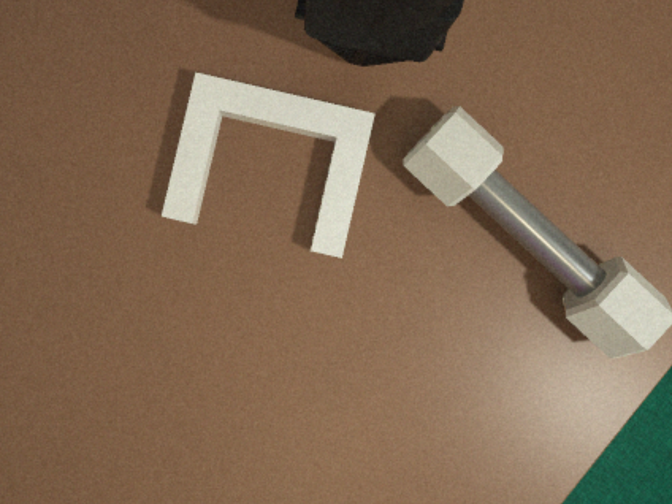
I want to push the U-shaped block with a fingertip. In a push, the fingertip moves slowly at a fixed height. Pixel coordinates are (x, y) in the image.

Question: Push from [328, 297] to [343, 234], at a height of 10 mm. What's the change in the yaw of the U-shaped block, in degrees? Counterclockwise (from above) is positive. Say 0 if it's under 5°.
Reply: 8
